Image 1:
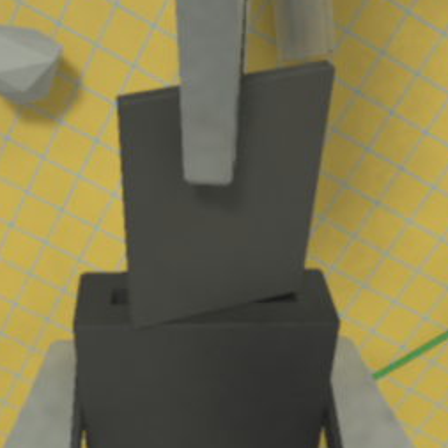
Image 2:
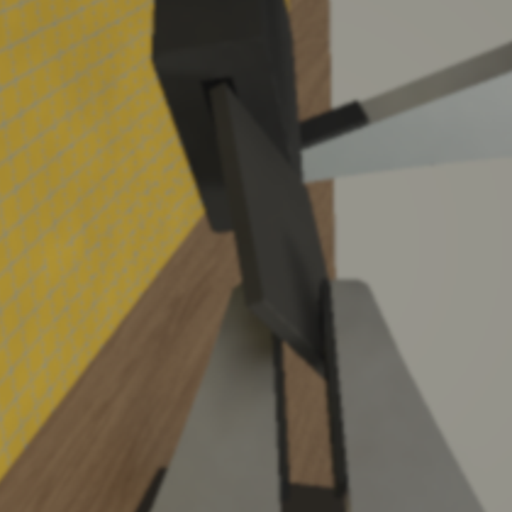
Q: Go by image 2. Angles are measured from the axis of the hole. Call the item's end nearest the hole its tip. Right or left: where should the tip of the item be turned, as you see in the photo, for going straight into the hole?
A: right

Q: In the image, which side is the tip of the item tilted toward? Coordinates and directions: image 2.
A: Left

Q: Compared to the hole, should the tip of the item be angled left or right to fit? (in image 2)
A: Right.

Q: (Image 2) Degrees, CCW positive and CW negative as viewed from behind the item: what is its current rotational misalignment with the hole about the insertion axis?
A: 17°

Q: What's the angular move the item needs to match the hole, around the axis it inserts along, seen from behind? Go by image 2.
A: 17 degrees clockwise

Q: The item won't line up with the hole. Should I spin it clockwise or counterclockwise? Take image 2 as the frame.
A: Spin it 17° clockwise.

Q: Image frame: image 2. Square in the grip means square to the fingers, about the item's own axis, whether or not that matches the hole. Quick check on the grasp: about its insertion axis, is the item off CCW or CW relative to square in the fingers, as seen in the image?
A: CCW

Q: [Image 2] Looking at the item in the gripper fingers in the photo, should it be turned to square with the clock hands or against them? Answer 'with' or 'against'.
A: with

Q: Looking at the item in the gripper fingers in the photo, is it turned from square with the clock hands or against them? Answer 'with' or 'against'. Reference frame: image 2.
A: against

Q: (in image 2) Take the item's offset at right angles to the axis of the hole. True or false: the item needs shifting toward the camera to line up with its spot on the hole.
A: False

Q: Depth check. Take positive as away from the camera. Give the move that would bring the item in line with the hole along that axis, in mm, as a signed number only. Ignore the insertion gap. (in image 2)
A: +2

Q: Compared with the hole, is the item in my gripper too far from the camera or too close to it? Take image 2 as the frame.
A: It's too close to the camera.

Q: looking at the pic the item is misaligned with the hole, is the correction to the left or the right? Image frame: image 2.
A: to the left

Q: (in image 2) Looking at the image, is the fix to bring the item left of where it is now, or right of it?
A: The fix is to bring it left.
